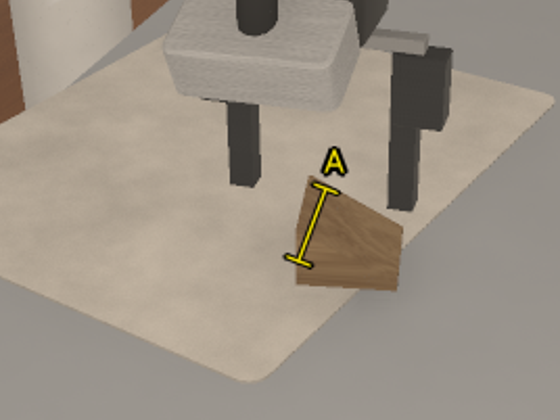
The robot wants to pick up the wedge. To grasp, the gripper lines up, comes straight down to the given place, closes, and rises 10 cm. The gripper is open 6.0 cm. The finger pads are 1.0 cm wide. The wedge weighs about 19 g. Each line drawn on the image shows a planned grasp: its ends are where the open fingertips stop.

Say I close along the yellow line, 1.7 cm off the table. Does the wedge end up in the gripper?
Yes
